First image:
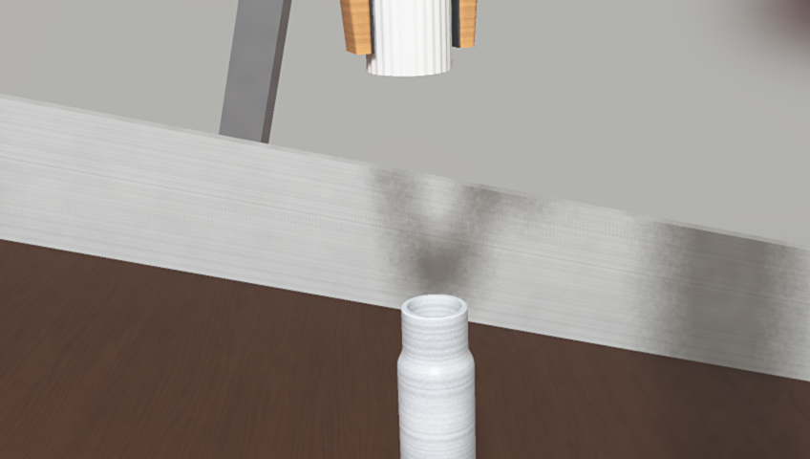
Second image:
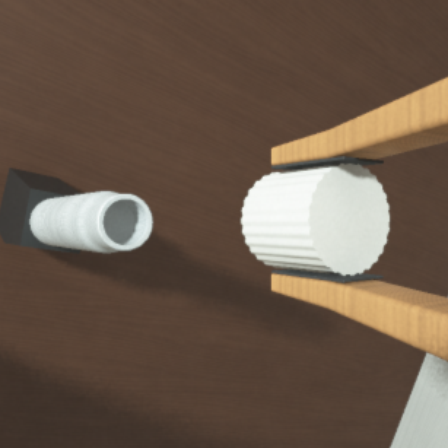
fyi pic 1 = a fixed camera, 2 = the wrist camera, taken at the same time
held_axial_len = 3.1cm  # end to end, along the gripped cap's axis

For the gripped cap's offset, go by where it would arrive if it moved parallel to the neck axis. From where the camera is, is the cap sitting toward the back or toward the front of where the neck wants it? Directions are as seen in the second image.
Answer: back
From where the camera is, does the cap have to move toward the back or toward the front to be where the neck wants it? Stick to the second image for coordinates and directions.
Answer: front
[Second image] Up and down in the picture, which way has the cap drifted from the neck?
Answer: Up
